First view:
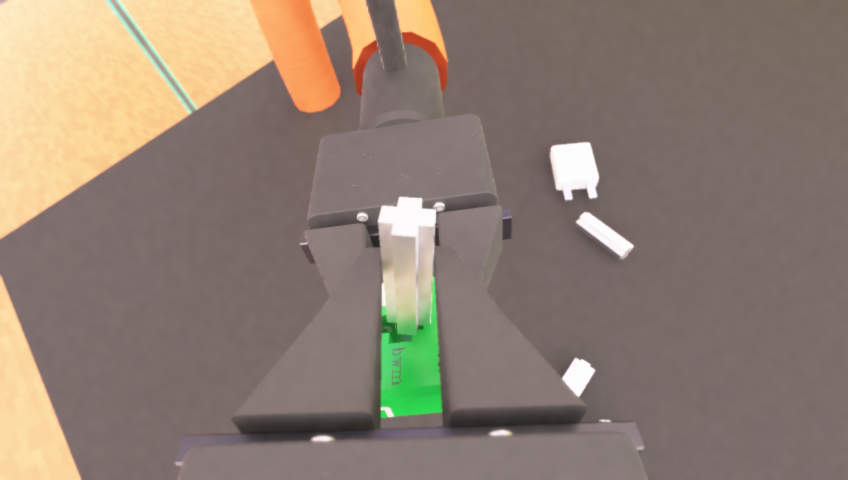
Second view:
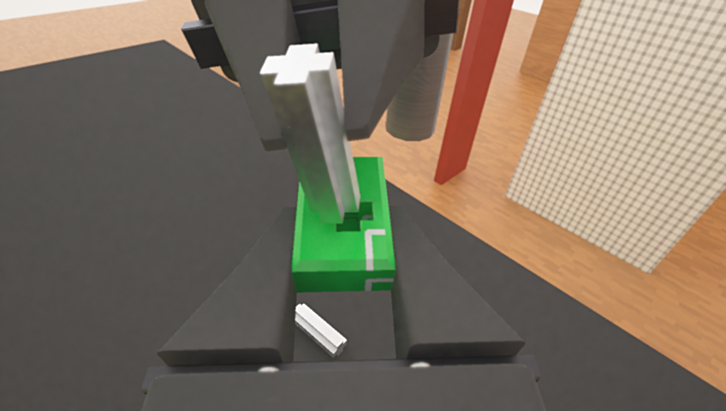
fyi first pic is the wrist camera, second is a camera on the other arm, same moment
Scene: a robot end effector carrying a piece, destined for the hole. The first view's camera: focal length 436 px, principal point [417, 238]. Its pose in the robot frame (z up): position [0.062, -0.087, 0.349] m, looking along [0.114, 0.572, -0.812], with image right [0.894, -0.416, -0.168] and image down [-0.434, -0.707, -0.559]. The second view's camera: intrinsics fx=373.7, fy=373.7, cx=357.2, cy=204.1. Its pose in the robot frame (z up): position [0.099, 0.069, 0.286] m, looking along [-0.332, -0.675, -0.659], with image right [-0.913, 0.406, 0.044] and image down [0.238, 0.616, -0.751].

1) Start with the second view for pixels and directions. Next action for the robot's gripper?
Swing the piece's tail end 8.6° right, pivoting on its tip. Roll it 8.0° counterclockwise, as seen from its tail end. Move the piece 3.9 mm right. Then slide it straight in.
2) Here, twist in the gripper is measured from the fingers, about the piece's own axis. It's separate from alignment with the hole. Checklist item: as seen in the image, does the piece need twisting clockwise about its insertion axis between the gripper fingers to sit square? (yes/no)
No
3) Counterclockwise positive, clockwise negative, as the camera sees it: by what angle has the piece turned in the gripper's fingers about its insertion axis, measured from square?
-8.0°
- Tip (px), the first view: [409, 316]
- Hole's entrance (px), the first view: [400, 321]
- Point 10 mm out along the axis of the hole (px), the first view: [395, 305]
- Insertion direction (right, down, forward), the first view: [0.15, 0.68, 0.71]
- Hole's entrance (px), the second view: [347, 210]
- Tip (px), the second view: [335, 204]
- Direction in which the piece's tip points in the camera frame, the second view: [0.13, 0.63, 0.77]
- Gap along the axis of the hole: 3.1 mm
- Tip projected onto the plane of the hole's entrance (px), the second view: [335, 210]
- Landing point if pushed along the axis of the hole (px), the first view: [410, 321]
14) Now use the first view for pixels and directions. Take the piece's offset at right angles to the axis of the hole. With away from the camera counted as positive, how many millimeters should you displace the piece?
1.1 mm
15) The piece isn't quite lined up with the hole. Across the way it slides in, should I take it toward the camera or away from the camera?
away
